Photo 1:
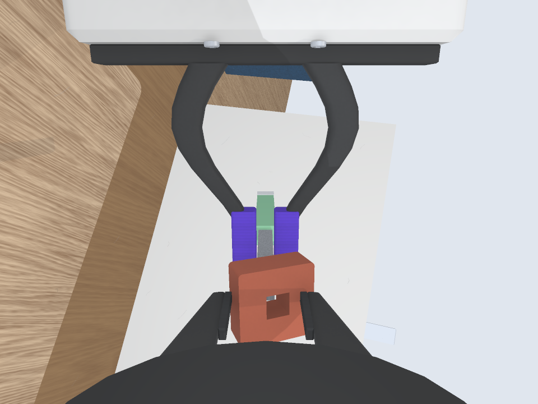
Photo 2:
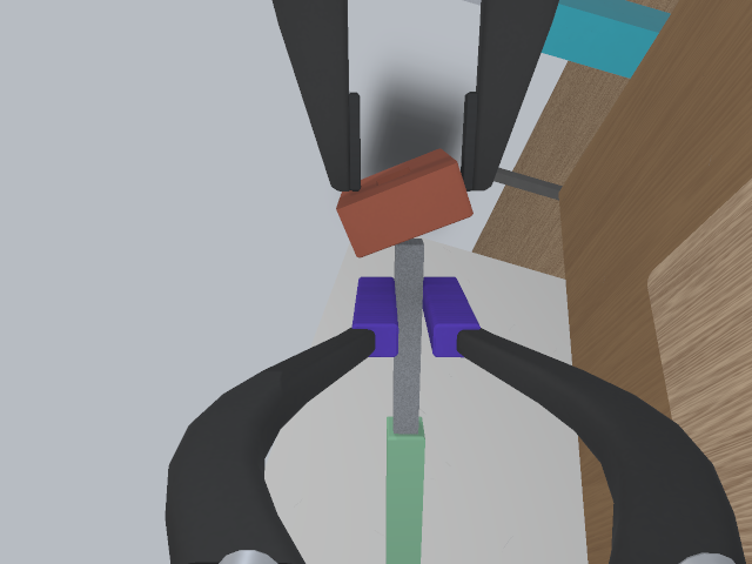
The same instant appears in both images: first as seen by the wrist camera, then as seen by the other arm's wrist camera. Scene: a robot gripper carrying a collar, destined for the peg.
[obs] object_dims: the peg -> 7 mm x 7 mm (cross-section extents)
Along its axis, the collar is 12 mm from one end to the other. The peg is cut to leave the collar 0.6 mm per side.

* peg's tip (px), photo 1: (265, 292)
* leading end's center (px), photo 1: (265, 291)
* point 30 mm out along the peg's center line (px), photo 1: (264, 345)
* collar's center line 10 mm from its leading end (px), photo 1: (276, 303)
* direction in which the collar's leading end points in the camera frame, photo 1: [-0.36, -0.22, 0.91]
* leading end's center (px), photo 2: (410, 222)
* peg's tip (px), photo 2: (409, 241)
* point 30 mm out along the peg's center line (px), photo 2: (411, 114)
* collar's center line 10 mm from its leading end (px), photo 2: (395, 182)
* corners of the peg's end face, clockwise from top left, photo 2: (394, 238), (421, 238), (424, 244), (395, 244)
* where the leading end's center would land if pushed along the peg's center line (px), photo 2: (409, 245)
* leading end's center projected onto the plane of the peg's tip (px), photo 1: (265, 282)
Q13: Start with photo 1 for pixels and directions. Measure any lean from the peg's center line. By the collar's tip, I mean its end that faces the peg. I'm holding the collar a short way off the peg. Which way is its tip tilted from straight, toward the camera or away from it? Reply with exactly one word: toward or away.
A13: away
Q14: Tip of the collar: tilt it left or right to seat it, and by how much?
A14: Right by 21°
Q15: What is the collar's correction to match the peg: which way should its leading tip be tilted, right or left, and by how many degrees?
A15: Right, 21 degrees
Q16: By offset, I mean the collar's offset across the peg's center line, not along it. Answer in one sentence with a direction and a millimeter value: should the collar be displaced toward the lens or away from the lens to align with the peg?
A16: It should be displaced 3.9 mm away from the lens.
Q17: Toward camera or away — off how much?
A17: 3.9 mm toward the camera.
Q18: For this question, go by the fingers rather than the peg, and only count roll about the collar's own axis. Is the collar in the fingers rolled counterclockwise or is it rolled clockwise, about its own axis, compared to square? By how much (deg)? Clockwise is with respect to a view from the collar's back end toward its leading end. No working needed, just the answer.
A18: counterclockwise, 1°
